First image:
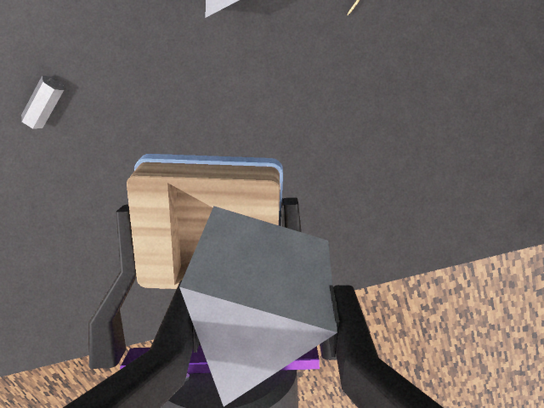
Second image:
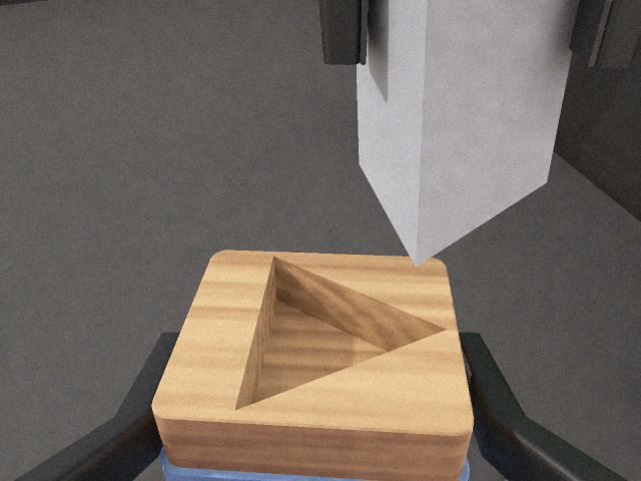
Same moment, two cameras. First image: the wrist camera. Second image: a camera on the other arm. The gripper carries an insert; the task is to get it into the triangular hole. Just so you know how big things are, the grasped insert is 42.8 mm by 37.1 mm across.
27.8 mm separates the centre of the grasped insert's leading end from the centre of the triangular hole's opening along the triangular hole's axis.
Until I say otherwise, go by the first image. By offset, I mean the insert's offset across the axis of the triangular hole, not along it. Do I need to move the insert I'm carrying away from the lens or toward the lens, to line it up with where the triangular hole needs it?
I need to move it away from the lens.
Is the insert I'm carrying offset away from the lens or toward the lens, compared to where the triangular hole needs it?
It's offset toward the lens.
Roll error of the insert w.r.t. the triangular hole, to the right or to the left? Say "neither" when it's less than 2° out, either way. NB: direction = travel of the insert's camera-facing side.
left
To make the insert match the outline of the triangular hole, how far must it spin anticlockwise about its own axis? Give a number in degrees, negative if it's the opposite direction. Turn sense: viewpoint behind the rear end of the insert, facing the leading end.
-15
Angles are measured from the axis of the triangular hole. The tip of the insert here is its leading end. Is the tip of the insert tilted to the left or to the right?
The tip is tilted to the right.
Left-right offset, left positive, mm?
-23 mm
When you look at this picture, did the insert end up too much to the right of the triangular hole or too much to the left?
right
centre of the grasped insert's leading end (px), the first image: (261, 251)
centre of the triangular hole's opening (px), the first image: (204, 237)
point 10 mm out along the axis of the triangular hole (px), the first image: (201, 249)
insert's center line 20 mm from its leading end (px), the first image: (256, 282)
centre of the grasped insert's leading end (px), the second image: (438, 199)
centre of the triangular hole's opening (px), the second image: (319, 323)
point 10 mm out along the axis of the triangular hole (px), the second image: (318, 290)
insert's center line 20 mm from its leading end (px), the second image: (444, 109)
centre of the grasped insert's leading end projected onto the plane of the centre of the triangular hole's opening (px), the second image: (426, 297)
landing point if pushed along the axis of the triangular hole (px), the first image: (263, 217)
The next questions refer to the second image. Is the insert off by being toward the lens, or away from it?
Away from the lens, 12 mm.
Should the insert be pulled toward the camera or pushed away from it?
pulled
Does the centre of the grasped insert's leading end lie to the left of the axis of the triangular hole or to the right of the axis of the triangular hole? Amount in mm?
25 mm right
